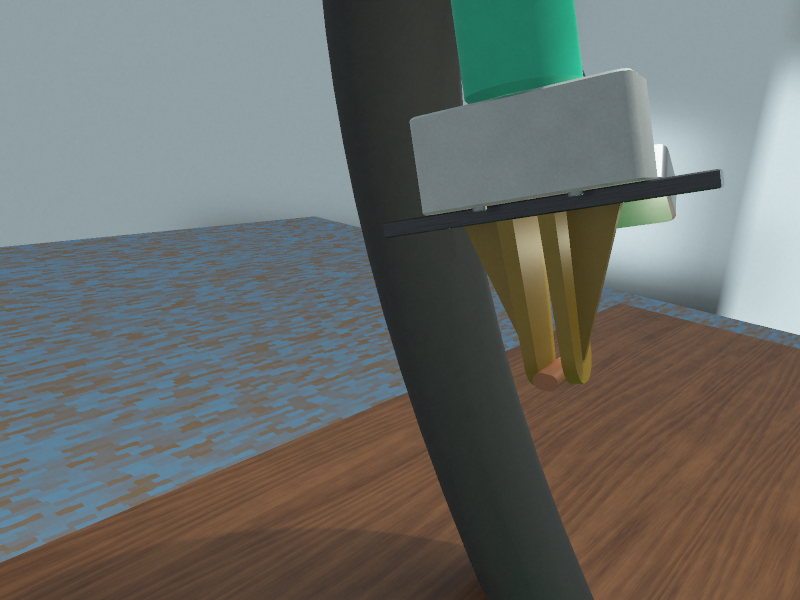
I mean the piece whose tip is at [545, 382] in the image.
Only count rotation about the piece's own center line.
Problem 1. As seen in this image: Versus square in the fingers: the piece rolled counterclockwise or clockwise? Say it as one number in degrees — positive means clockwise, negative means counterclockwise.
17.3
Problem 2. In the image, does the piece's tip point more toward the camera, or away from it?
toward
